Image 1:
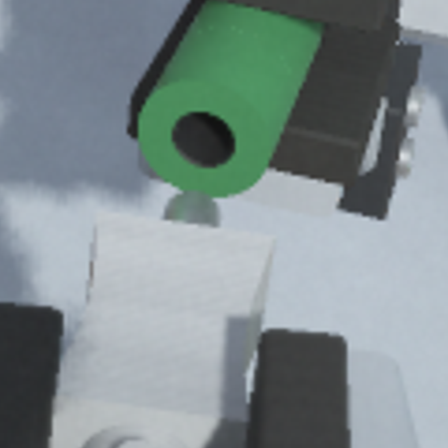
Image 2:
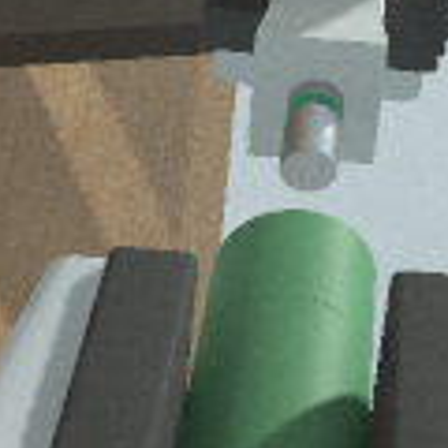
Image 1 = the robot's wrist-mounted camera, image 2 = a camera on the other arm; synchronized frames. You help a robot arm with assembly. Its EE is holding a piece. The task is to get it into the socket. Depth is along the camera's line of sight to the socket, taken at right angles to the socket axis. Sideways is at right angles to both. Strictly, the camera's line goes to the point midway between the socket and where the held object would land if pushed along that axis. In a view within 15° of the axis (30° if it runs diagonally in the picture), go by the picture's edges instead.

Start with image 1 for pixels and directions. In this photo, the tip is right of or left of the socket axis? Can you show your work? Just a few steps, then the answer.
Tip at [193, 212], socket at [203, 139]
Gap along the axis ≈ 10.7 mm
Pushed straight in, it lands at [225, 144]
Its miss has a component of 21.8 px right
Scale that way ≈ 10.56 px/mm
Offset = 21.8 / 10.56 = 2.1 mm
So: Right
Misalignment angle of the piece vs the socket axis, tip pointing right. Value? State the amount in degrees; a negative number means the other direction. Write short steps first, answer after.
Tip at [193, 212]
20 mm back along its center line: [157, 380]
If it were straight, that would be at [117, 372]
The difference has a component of 39.7 px right
At about 13.22 px/mm, that's 39.7 / 13.22 = 3.0 mm
Its rear end leans asin(3.0 / 20) = 9° that way, so its tip points left
So: -9
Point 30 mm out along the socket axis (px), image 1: [93, 359]
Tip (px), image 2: [308, 171]
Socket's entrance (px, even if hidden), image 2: [294, 276]
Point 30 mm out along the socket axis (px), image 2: [320, 69]
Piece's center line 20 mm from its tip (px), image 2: [325, 21]
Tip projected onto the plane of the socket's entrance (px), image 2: [297, 255]
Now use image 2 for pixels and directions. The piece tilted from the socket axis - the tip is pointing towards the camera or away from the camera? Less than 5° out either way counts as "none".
Away
